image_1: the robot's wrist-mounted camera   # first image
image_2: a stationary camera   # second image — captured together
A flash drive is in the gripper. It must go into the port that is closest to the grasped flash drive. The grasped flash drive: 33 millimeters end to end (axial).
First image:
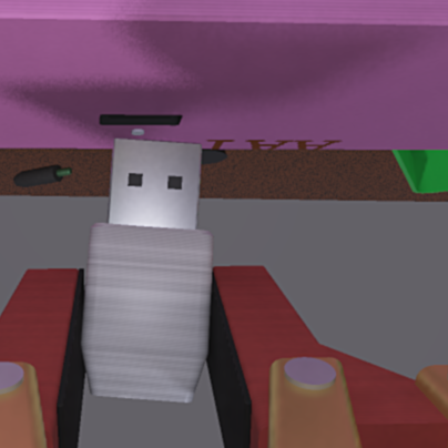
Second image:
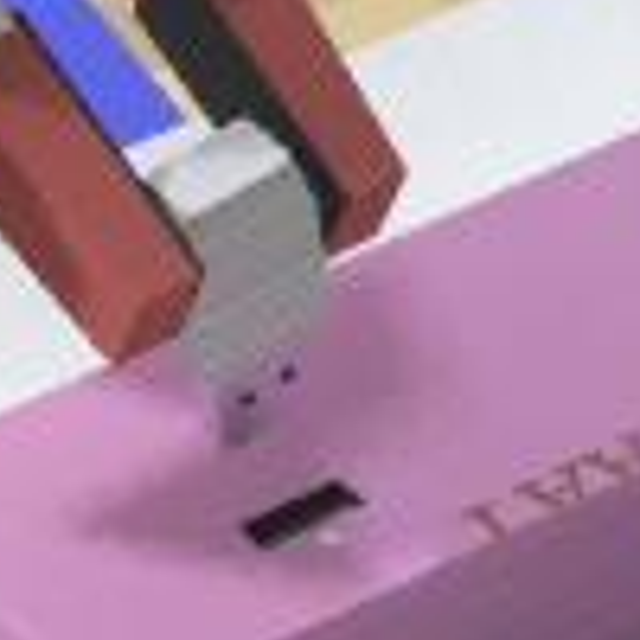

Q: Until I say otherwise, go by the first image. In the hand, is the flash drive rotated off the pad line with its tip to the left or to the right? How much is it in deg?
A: right, 5°
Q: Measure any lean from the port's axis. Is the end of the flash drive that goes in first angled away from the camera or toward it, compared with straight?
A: toward
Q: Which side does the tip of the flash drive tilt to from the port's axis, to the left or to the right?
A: right
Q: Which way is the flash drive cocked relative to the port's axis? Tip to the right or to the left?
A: right
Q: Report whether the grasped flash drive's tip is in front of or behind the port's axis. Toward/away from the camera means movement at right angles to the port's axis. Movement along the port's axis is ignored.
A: in front
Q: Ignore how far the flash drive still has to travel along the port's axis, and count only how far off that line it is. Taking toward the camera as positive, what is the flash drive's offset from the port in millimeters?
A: 8.3 mm
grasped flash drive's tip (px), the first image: (157, 143)
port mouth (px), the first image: (140, 120)
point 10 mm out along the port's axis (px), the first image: (141, 183)
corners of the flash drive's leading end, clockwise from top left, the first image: (113, 136), (202, 142), (199, 149), (114, 144)
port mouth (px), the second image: (301, 514)
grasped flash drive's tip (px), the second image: (260, 415)
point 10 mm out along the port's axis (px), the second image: (291, 435)
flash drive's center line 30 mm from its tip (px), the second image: (221, 192)
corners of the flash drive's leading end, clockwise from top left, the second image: (199, 432), (293, 375), (321, 399), (227, 456)
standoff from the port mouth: 6.3 mm
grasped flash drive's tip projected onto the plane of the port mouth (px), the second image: (267, 465)
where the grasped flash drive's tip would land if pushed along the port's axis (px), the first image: (156, 100)
